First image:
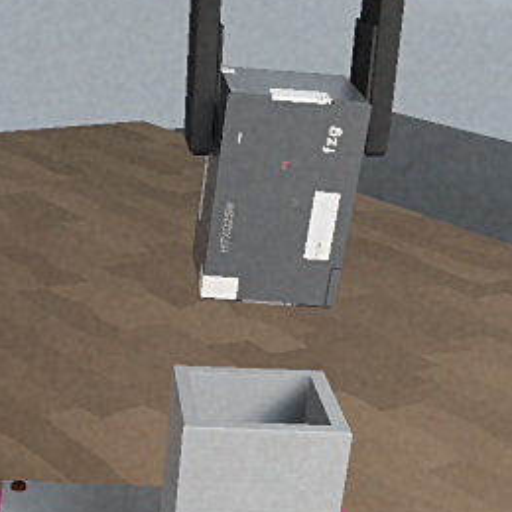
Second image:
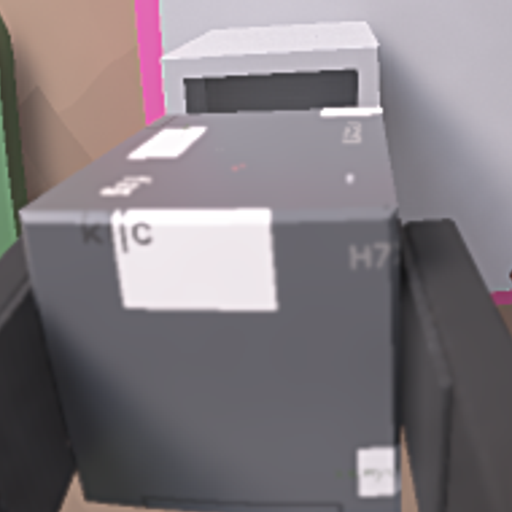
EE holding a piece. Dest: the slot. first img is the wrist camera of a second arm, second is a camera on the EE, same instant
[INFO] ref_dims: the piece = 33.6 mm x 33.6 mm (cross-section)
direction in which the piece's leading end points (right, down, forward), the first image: [-0.07, 0.87, 0.49]
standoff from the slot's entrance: 33 mm
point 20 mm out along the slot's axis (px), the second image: [266, 189]
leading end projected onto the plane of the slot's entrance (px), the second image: [290, 159]
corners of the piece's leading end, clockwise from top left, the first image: [194, 257], [311, 266], [329, 308], [203, 298]
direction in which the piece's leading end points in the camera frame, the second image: [0.03, -0.15, 0.99]
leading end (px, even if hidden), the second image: [277, 214]
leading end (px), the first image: [259, 281]
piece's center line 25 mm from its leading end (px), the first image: [274, 188]
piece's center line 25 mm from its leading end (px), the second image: [254, 277]
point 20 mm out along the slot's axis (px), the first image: [265, 328]
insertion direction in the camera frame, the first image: [-0.03, 0.89, 0.46]
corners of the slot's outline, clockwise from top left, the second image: [183, 78], [357, 68], [365, 234], [200, 241]
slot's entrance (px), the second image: [275, 158]
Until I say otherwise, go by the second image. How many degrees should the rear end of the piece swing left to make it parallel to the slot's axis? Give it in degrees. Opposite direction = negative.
-3
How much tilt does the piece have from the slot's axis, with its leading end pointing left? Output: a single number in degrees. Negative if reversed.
-3
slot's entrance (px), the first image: [257, 397]
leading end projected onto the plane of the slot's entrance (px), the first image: [246, 396]
